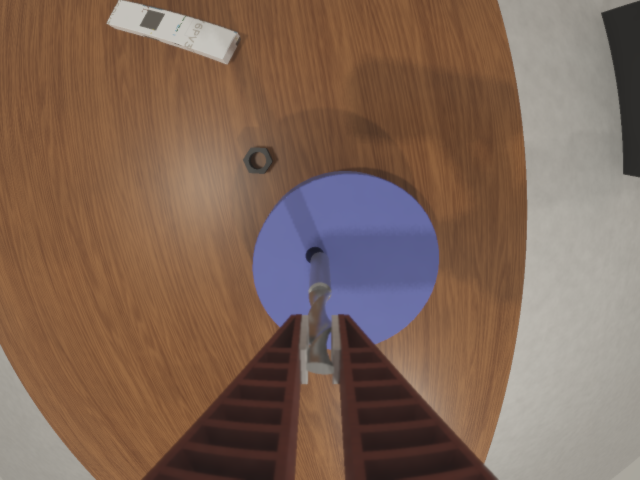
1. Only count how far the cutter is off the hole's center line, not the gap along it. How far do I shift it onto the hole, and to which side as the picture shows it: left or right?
2.7 mm to the left
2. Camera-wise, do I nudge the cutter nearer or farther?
nearer
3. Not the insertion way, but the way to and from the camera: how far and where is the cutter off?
3.0 mm too far from the camera
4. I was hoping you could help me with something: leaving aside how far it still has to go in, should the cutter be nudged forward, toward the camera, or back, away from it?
forward
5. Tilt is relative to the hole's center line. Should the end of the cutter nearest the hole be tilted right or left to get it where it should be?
left
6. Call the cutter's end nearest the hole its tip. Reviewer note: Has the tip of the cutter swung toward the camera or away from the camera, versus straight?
The tip has swung 2° toward the camera.
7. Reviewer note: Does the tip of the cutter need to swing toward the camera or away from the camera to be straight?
The tip needs to swing 2° away from the camera.
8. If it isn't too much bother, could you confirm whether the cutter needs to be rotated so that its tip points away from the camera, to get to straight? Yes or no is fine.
Yes
